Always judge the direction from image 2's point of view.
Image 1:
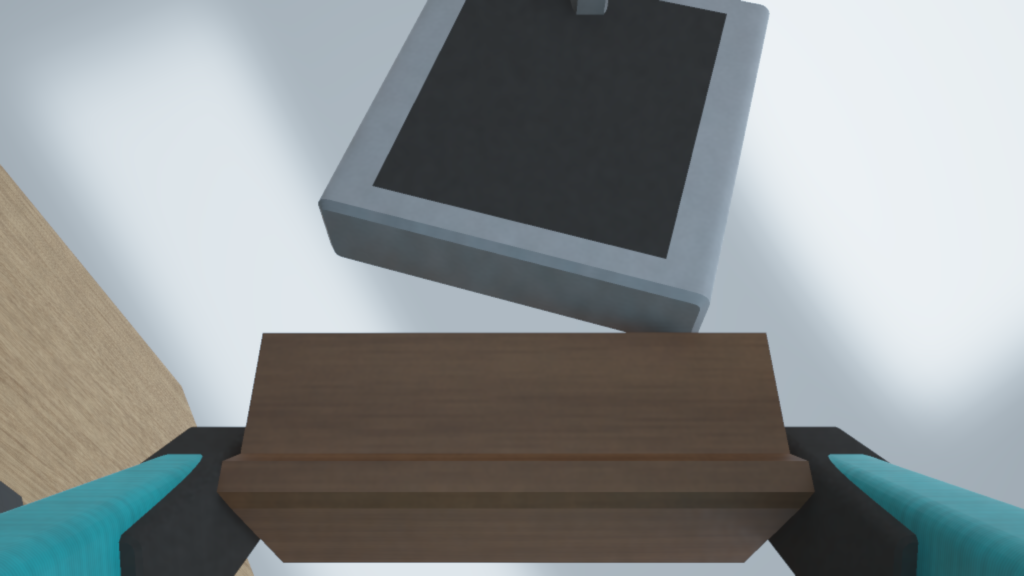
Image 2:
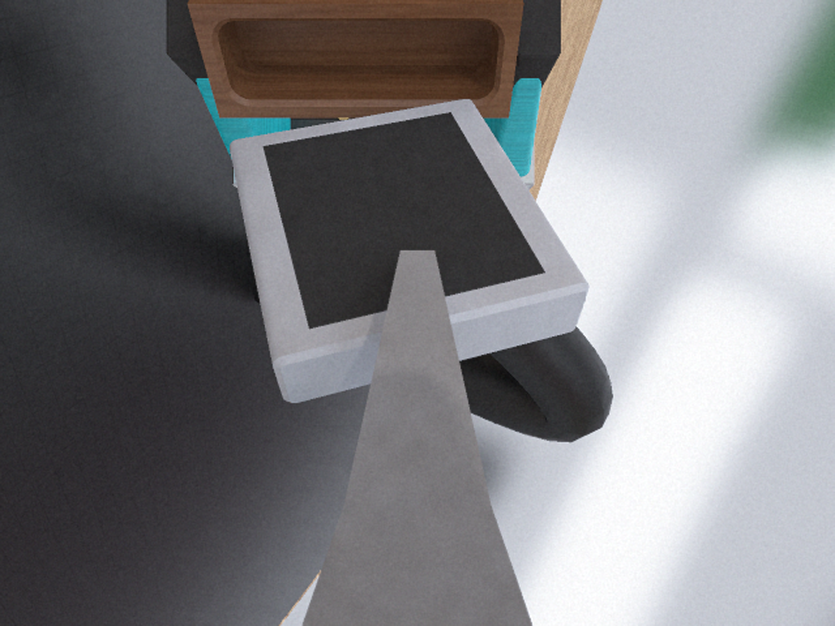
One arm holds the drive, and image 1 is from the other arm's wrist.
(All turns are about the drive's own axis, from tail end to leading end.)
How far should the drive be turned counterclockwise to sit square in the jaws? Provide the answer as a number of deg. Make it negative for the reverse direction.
-0.1
